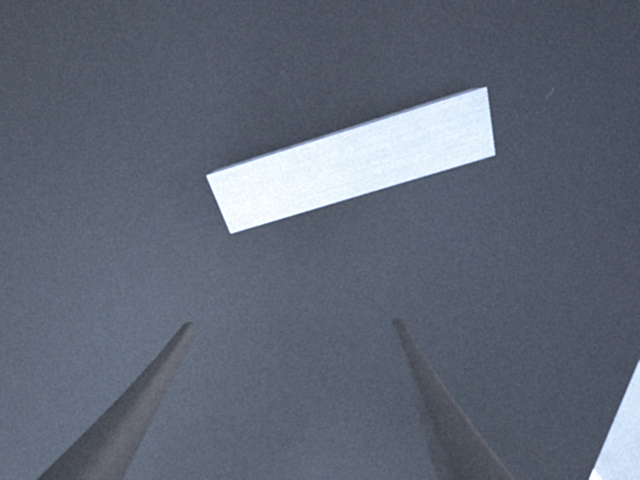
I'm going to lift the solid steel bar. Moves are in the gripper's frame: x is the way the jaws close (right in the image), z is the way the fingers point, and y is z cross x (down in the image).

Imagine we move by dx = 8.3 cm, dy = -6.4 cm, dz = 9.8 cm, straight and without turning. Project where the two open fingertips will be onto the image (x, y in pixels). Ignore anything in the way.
(400, 107) and (523, 104)

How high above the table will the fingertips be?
-1.8 cm

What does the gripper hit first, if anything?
The solid steel bar

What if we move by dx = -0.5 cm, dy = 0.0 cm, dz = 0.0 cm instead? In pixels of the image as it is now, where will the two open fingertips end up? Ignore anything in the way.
(179, 328) and (376, 324)

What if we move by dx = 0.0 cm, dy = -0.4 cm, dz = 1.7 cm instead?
(209, 290) and (383, 287)
